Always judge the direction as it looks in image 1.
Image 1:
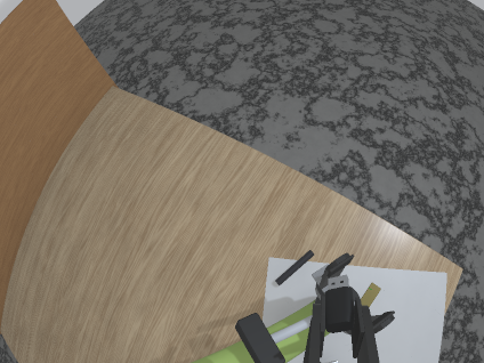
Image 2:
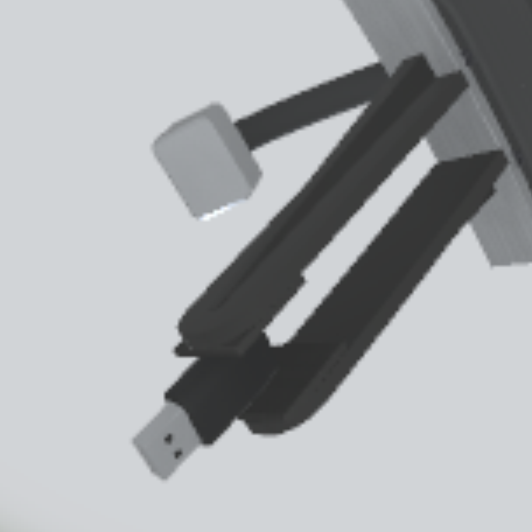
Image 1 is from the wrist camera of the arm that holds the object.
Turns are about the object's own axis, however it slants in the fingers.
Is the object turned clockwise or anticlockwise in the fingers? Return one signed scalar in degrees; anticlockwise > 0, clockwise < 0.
22

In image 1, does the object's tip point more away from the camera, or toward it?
away

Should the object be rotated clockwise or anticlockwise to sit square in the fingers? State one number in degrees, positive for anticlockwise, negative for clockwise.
-22
